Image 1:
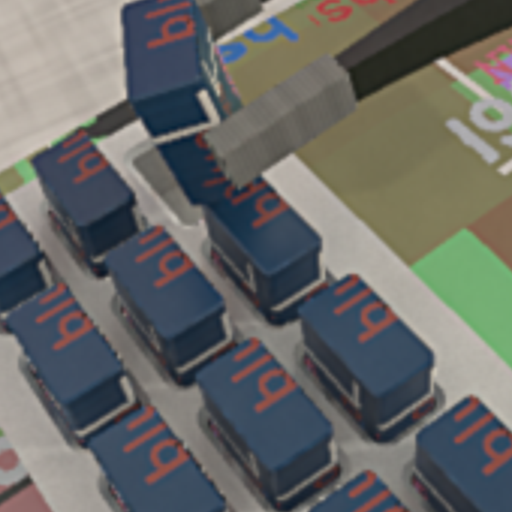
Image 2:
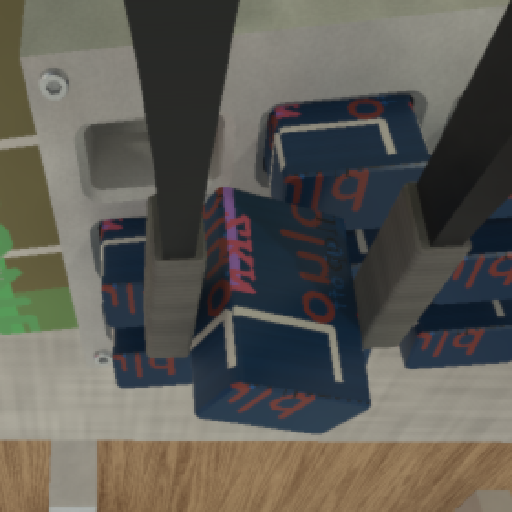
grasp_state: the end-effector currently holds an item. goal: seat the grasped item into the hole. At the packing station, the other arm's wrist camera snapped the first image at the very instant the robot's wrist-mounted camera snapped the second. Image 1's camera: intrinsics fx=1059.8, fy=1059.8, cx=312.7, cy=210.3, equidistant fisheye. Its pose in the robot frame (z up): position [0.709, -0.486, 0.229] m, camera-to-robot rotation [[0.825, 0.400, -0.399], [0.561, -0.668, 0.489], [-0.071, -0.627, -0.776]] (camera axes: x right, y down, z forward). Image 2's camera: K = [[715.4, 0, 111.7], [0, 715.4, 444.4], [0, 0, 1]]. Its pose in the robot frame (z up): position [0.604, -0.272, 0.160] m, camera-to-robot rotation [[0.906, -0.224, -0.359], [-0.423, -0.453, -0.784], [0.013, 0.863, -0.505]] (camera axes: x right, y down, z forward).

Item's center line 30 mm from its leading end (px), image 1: (172, 67)
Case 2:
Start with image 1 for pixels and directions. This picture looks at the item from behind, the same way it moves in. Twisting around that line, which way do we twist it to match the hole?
Counterclockwise.
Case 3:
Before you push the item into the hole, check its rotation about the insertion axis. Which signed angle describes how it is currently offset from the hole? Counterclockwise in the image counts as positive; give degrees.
-27°
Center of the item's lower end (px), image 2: (262, 224)
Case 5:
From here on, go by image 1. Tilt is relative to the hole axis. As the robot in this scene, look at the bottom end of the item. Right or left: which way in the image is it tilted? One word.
right
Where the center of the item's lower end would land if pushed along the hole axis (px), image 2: (249, 144)
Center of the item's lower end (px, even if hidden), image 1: (216, 151)
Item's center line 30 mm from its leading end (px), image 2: (277, 366)
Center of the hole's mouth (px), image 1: (183, 172)
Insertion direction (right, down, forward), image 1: [0.07, 0.63, 0.78]
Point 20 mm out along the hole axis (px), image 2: (159, 226)
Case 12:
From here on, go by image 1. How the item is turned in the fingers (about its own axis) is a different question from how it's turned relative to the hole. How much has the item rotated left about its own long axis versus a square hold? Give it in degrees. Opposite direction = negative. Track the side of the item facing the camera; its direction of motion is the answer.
+23
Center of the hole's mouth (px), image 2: (155, 159)
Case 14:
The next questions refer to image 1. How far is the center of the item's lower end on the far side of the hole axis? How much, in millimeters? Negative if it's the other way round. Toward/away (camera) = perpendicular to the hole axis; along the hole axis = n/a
-17.5
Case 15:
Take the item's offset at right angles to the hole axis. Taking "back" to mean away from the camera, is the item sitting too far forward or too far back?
too far forward
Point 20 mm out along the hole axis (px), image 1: (169, 118)
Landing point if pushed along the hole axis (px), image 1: (230, 216)
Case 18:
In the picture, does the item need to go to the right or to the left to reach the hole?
It needs to go to the left.
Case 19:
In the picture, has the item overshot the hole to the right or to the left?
It has overshot to the right.
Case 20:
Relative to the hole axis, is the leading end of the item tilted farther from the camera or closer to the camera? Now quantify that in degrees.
Farther, 3 degrees
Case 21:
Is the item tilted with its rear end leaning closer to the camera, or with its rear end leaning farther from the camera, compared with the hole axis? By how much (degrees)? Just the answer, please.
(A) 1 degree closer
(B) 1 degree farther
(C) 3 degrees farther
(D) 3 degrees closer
D
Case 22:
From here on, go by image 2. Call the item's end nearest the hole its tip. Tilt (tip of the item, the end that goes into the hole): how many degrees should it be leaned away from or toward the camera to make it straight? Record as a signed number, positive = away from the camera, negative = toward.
11°
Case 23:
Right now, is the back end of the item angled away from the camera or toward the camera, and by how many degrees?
Away from the camera, 11 degrees
